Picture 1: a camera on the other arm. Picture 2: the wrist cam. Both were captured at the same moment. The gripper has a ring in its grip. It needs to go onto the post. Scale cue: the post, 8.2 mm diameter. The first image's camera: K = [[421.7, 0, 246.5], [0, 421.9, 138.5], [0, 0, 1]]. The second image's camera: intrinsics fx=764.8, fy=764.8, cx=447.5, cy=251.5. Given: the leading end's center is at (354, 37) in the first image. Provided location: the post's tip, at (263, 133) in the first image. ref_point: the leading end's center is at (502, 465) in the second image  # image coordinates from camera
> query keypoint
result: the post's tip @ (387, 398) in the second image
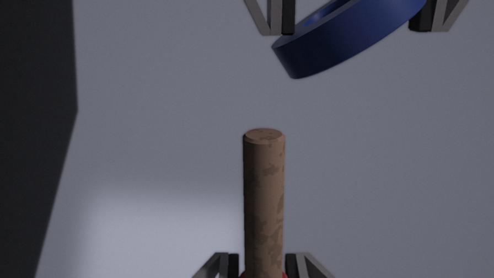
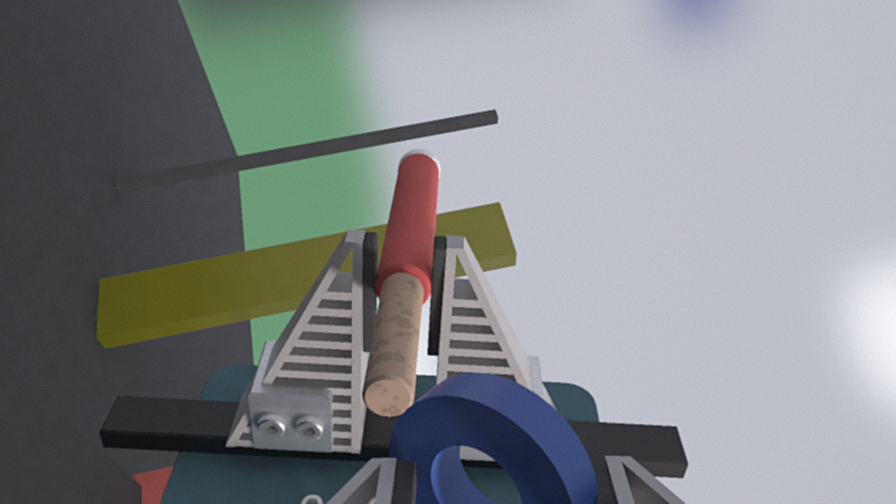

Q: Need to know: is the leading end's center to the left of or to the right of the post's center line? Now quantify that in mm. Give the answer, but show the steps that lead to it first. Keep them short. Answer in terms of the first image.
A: Leading end at (354, 37), post at (263, 133)
Gap along the axis ≈ 17.2 mm
Pushed straight on, it lands at (347, 126)
Its miss has a component of 83.5 px right
Scale that way ≈ 5.21 px/mm
Offset = 83.5 / 5.21 = 16.0 mm
Final answer: 16.0 mm right
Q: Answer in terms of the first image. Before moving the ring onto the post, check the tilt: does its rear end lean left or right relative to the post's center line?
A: Left
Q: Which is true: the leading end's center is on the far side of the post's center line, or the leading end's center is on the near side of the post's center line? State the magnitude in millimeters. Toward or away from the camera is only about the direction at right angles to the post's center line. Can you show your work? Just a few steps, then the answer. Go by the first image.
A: The first image: leading end at (354, 37), post at (263, 133)
The second image: leading end at (502, 465), post at (387, 398)
Let g be the gap along the axis, d the offset away from the first image's camera, and s the offset to the right in the first image
s ≈ 16.0 mm
In the first image it looks 17.7 mm out along the axis: 0.94 g + 0.33 d - 0.04 s = 17.7
In the second image it looks 6.9 mm out along the axis: 0.63 g - 0.78 d + 0.05 s = 6.9
Solving: g = 17.3 mm, d = 6.2 mm
Final answer: 6.2 mm to the far side
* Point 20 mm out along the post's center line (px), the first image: (264, 25)
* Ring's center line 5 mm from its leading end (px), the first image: (340, 14)
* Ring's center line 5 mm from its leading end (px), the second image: (482, 485)
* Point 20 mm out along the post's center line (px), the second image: (374, 493)
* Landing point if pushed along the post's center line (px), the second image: (497, 385)
